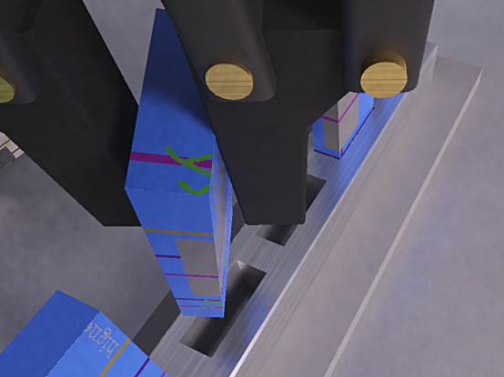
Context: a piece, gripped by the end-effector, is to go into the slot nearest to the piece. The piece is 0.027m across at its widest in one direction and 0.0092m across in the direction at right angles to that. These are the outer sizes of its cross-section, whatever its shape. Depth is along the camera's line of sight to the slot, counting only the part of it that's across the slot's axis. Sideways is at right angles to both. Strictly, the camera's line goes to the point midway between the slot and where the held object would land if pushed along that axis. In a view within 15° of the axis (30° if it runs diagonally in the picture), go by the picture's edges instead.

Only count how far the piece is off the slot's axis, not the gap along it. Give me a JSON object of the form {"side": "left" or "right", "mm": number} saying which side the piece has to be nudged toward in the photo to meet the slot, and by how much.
{"side": "left", "mm": 1.4}
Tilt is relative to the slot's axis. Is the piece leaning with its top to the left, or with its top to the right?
Top to the right
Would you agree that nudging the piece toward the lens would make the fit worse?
No
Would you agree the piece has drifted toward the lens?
No
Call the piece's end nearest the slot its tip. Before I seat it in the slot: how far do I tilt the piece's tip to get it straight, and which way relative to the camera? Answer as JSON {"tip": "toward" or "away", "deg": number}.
{"tip": "toward", "deg": 16.2}
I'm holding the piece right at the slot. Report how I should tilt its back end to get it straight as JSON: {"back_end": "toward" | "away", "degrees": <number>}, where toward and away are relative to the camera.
{"back_end": "away", "degrees": 16.2}
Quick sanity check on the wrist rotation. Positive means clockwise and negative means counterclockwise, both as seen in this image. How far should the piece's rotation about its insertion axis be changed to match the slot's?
27.0°
